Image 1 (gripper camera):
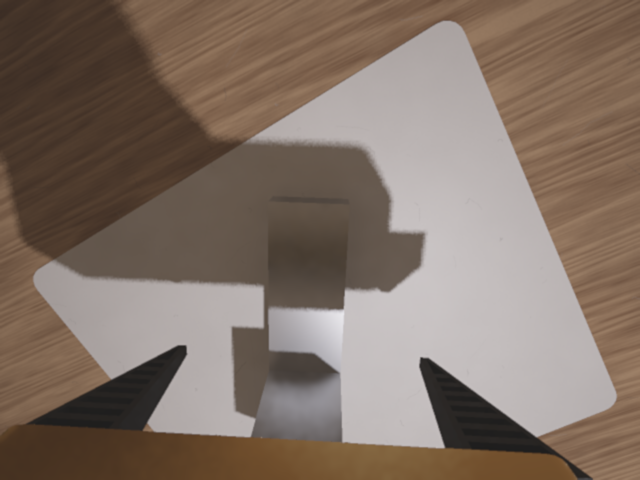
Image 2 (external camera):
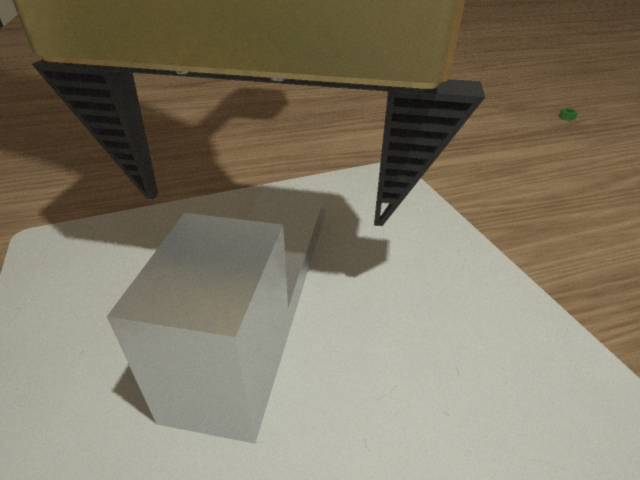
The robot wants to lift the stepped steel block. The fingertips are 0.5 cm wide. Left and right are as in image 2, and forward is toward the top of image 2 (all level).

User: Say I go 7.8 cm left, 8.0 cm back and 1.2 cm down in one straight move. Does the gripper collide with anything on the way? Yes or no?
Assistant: Yes
